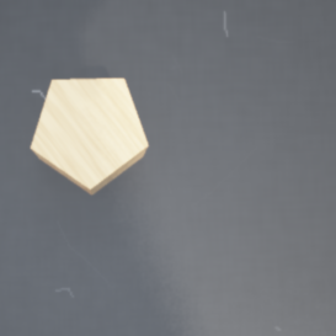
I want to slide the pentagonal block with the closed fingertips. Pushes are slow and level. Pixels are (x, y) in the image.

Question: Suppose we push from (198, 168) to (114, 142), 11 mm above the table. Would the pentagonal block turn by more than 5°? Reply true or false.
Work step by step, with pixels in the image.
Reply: In the image, it goes mostly left.
The center of mass is at (90, 134).
The push's line passes through the center of mass.
Pushing left, through the center of mass, slides it with almost no turn.
Answer: false
